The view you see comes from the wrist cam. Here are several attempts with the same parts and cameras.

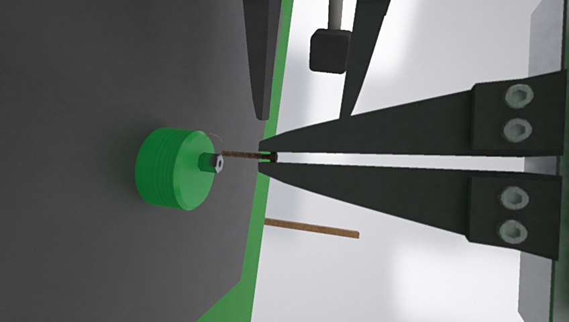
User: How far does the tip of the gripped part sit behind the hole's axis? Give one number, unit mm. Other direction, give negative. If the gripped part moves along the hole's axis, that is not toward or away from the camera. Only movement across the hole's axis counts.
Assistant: -2.7

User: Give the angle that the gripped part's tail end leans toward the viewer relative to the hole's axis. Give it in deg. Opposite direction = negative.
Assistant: 4

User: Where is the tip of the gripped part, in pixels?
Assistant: (222, 153)

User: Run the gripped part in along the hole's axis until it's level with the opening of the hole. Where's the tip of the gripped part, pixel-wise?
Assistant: (219, 153)

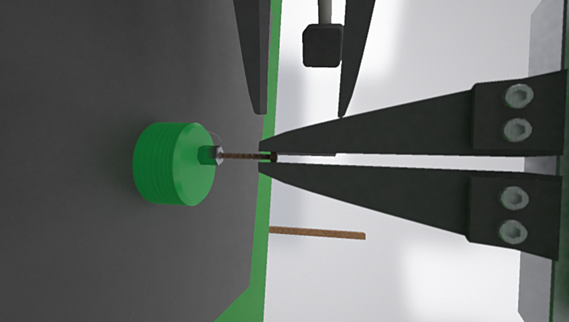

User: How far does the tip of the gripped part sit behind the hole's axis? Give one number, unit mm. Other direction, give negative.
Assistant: 0.0

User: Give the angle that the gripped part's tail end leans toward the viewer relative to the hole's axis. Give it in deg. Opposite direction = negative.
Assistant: 0

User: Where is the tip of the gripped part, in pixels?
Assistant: (220, 155)

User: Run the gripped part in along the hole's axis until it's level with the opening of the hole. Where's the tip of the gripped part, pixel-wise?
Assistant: (220, 155)

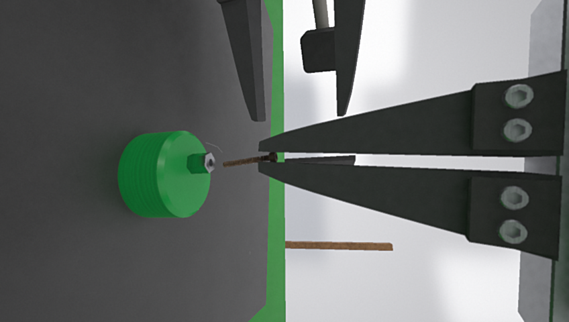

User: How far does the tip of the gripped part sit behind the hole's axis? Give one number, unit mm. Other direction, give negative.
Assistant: 8.9

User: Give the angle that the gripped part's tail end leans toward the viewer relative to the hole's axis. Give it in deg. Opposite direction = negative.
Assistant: 5

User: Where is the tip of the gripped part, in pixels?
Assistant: (224, 164)

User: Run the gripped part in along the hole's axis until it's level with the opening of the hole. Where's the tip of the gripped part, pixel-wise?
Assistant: (220, 165)

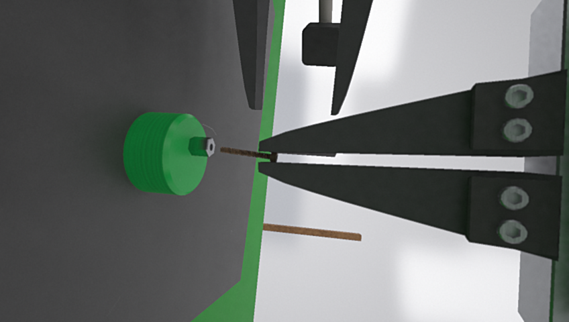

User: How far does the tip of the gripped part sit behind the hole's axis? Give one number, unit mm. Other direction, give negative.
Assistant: -1.3

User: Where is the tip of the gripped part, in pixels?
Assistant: (221, 149)

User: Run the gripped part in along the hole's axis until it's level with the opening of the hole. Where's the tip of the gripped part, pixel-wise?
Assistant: (210, 148)

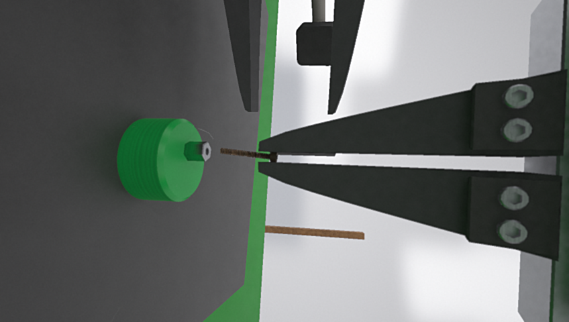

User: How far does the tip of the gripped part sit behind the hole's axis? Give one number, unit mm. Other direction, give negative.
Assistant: 0.8

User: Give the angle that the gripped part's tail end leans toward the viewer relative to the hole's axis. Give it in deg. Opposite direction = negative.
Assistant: 0

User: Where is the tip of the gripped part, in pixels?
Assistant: (221, 150)

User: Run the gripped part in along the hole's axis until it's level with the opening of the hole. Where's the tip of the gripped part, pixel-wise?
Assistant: (208, 150)
